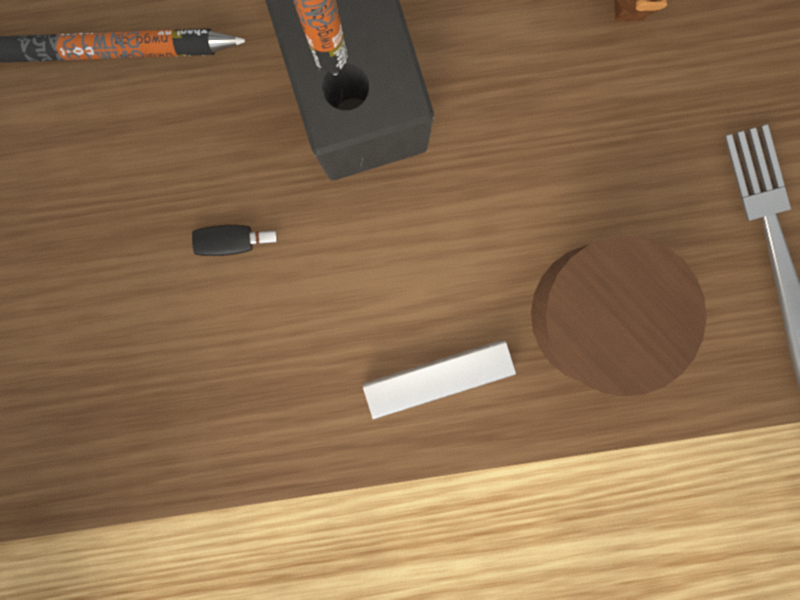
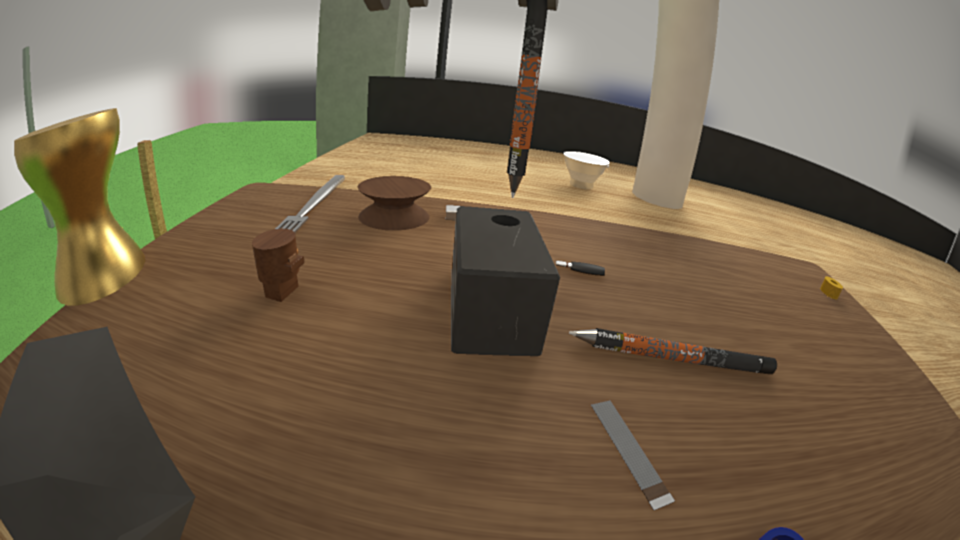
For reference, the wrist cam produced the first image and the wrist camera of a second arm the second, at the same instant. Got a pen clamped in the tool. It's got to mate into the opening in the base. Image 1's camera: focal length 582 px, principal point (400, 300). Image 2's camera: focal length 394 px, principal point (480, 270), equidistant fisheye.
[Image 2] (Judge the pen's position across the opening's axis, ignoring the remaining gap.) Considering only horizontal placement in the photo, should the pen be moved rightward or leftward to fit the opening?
It should be moved leftward.
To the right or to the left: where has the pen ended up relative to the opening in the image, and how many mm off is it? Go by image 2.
To the right, 2.1 mm
